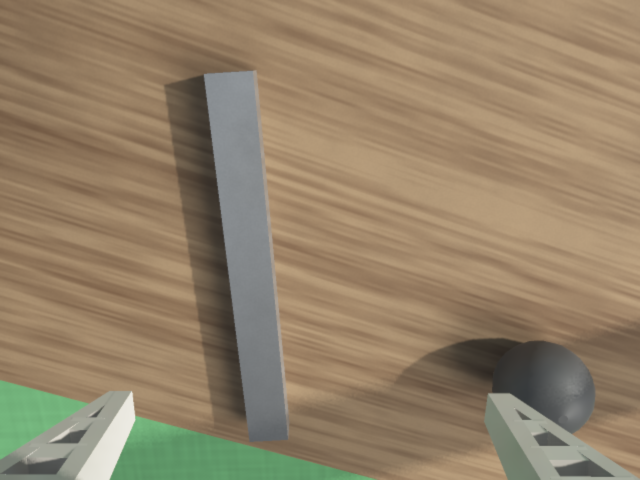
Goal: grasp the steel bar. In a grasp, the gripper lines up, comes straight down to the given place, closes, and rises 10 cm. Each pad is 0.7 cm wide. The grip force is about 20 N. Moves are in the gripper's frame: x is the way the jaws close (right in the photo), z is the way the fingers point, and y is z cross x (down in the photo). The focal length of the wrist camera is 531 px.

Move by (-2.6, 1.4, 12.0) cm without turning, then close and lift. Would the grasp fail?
No

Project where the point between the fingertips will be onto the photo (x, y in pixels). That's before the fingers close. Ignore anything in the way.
(251, 257)

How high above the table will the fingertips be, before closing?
0.9 cm
